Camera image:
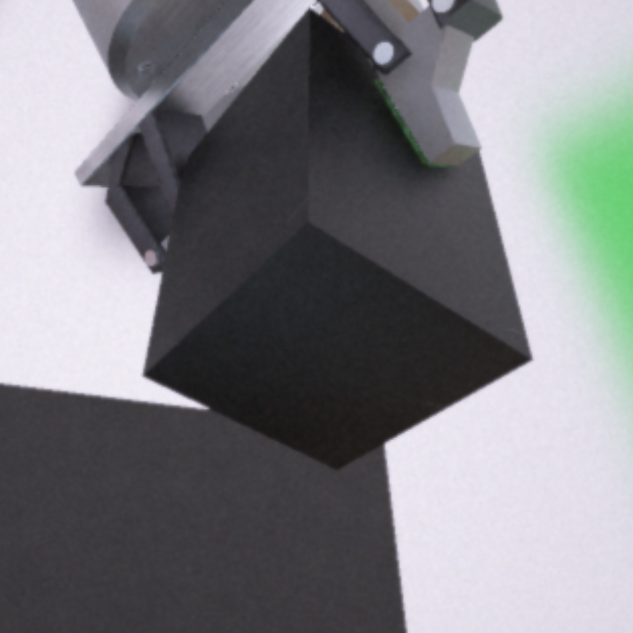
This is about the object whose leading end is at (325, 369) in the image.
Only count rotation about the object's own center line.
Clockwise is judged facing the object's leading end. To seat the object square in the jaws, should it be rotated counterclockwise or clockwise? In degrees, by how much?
6° clockwise
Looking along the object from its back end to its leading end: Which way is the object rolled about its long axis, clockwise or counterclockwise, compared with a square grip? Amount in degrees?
6° clockwise
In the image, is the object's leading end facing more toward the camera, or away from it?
toward
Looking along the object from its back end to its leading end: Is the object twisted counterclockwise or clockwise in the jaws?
clockwise
